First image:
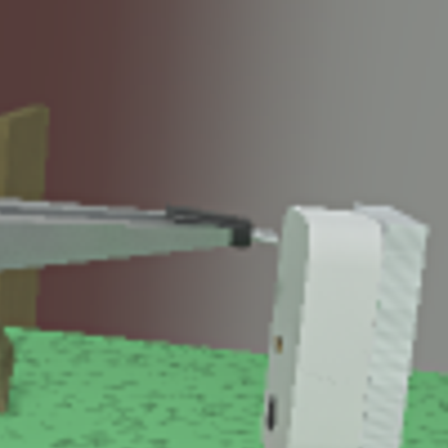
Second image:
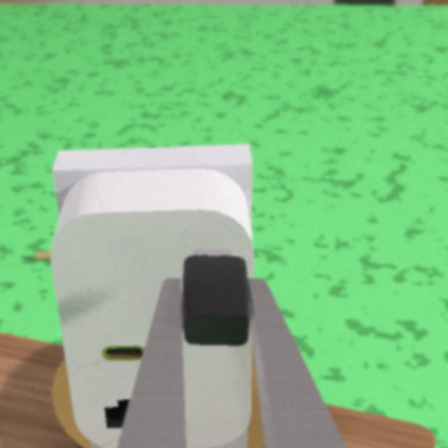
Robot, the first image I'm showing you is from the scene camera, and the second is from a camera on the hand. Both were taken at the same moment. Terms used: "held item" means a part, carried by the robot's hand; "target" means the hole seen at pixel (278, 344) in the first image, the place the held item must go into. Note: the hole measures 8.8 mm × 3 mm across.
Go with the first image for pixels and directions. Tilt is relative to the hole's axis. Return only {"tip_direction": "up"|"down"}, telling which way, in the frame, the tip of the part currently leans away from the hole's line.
{"tip_direction": "down"}
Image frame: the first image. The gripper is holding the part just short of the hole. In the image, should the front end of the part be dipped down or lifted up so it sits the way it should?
up
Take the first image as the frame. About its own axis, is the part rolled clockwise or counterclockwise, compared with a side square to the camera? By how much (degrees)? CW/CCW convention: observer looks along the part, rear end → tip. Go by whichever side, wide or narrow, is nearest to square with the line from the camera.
Hard to tell from this view: probably between 21.0° clockwise and 41.0° counterclockwise. I'd look again from closer, or from another side.
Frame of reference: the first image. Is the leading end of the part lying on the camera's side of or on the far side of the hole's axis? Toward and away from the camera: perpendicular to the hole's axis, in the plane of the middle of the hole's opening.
camera's side
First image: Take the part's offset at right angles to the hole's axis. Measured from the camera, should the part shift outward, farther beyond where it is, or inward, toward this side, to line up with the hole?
Outward
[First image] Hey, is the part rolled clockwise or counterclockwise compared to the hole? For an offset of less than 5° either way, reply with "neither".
neither
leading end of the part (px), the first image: (276, 239)
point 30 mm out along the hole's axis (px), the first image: (168, 336)
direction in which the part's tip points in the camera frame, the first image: [0.98, 0.14, 0.17]
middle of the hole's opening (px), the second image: (124, 353)
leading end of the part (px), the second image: (213, 254)
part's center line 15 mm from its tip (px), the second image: (215, 290)
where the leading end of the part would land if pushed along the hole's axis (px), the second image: (212, 235)
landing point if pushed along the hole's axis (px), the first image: (304, 241)
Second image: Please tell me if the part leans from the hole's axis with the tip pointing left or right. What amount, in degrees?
1.5° right
